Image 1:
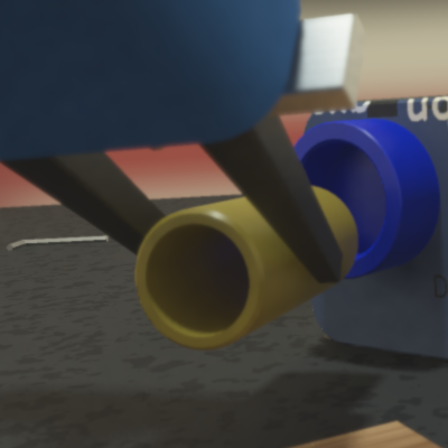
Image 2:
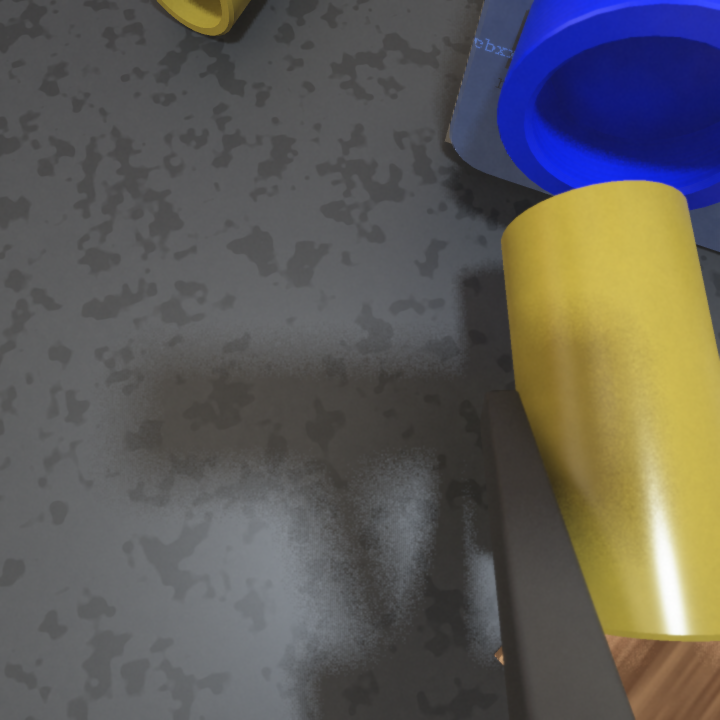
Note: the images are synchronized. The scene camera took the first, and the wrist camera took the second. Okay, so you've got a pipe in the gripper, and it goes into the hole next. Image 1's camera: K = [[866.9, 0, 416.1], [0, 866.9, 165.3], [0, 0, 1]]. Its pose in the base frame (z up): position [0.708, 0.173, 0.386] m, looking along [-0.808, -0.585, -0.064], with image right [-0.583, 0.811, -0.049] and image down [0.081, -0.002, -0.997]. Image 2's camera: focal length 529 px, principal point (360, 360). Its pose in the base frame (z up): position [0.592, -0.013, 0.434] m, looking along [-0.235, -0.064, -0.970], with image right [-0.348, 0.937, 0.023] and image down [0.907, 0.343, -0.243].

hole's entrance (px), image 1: (337, 200)
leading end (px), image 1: (306, 239)
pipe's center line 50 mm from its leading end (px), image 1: (221, 271)
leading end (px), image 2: (588, 230)
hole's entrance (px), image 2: (634, 132)
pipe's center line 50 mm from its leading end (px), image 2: (634, 535)
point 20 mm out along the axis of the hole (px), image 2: (604, 238)
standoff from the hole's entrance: 13.5 mm
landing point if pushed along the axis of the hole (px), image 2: (607, 166)
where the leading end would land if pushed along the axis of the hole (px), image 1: (339, 232)
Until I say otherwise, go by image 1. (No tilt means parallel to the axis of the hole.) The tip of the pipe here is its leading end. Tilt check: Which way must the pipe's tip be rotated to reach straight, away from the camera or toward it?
The tip must be rotated 21° toward the camera.
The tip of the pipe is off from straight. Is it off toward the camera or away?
away
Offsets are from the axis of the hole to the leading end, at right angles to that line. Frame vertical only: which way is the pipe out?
Toward the bottom
